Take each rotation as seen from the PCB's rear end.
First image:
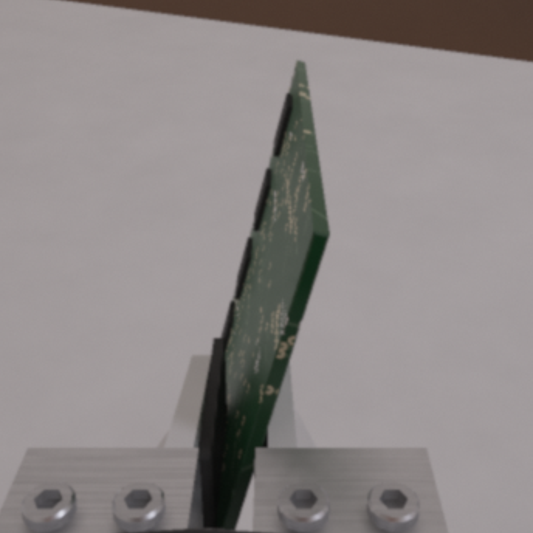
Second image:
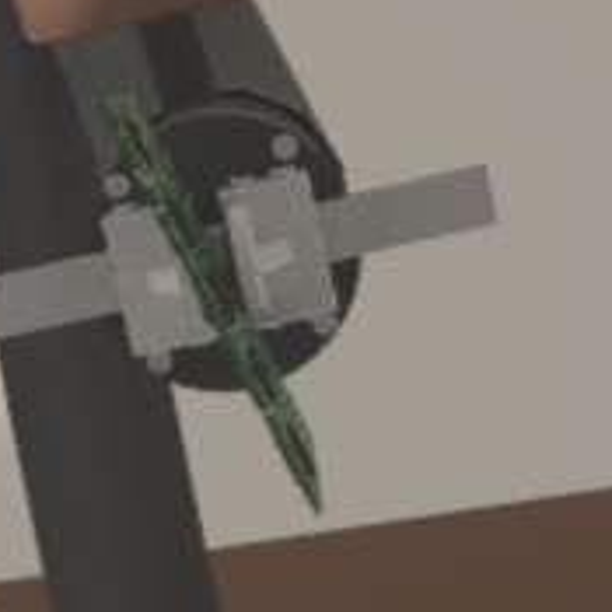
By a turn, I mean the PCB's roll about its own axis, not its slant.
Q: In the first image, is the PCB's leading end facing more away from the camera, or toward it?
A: Away
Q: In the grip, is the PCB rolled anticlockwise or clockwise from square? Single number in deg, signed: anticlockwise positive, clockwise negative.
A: -15
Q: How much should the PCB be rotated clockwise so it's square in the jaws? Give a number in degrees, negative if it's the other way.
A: -15
